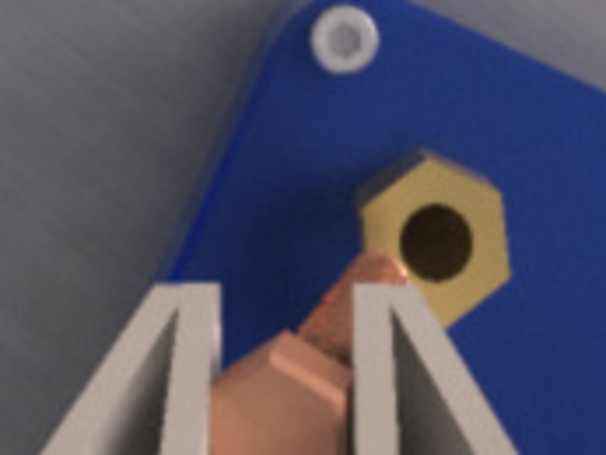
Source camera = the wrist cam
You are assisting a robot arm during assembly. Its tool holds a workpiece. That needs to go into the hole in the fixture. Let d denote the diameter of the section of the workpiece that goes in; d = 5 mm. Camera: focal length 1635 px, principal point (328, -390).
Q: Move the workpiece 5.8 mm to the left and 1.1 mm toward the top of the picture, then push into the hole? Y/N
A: No. That move goes the wrong way. Swing the workpiece's back end 13° to the right, pivoting on its tip. Shift the workpiece 5.8 mm to the right and 1.1 mm toward the top of the picture. Then push it straight in.

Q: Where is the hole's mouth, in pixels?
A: (436, 243)

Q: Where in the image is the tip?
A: (377, 284)

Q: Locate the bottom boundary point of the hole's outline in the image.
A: (436, 282)

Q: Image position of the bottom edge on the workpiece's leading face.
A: (377, 318)

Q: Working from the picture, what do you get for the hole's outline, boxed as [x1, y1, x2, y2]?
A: [398, 203, 473, 282]

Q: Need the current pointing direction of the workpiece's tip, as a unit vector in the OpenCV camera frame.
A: [0.18, 0.18, 0.97]

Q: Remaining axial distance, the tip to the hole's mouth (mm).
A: Unclear from nearly end-on: probably 4 to 20 mm. A side view would settle it.

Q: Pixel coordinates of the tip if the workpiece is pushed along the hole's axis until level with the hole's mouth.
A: (366, 257)
